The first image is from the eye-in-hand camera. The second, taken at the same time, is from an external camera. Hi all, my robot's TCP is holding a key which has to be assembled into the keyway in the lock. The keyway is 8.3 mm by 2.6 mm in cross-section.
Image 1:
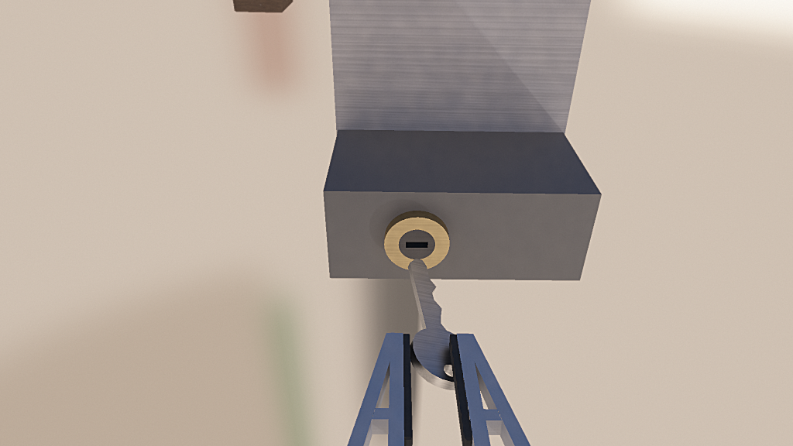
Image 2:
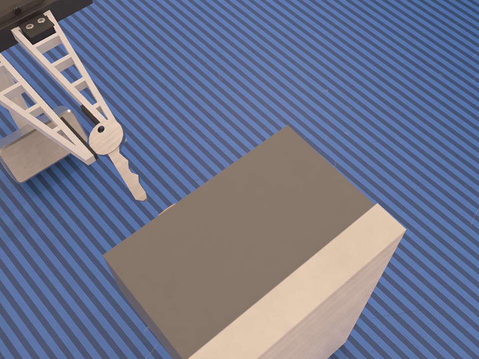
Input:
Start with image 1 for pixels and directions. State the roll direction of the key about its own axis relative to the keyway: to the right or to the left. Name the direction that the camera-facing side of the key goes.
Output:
right

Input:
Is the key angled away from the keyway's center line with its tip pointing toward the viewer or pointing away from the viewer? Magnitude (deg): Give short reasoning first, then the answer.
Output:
Tip at x=418, y=261
50 mm back along its center line: x=450, y=380
If it were straight, that would be at x=423, y=381
The difference has a component of 1.3 px away from the viewer
At about 2.65 px/mm, that's 1.3 / 2.65 = 0.5 mm
Its rear end leans asin(0.5 / 50) = 1° that way, so its tip points toward the viewer
Final answer: 1° toward

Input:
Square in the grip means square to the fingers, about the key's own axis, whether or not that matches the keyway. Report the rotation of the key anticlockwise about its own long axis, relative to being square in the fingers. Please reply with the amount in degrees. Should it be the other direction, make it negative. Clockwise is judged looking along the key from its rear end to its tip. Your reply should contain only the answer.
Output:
-20

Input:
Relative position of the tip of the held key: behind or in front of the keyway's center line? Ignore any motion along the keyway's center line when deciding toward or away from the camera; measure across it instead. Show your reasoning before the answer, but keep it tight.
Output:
Image 1: tip at x=418, y=261, keyway at x=416, y=244
Image 2: tip at x=145, y=200, keyway at x=169, y=221
Let g be the gap along the axis, d the offset away from image 1's camera, and s the offset to the right in image 1
s ≈ 0.2 mm
In image 1 it looks 5.6 mm out along the axis: 0.58 g + 0.81 d = 5.6
In image 2 it looks 15.0 mm out along the axis: 0.9 g + 0.41 d - 0.12 s = 15.0
Solving: g = 20.1 mm, d = -7.5 mm
Final answer: in front

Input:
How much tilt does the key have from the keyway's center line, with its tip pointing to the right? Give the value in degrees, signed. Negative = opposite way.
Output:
-8

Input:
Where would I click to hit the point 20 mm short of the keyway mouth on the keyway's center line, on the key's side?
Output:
x=418, y=279

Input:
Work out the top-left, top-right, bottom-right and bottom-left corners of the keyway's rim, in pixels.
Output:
x=405, y=241, x=428, y=242, x=427, y=247, x=405, y=247

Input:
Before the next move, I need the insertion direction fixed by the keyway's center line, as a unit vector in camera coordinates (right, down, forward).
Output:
[0.00, -0.55, 0.84]

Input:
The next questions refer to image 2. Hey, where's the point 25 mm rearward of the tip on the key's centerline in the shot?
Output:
x=122, y=162

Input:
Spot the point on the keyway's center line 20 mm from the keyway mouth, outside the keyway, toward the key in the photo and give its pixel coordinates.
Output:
x=144, y=191

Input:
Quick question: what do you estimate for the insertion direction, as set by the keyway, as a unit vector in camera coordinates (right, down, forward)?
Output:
[0.64, 0.65, -0.40]

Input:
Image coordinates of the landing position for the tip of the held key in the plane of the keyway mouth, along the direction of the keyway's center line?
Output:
x=170, y=229

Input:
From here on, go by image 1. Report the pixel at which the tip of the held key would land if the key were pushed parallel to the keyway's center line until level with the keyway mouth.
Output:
x=416, y=227
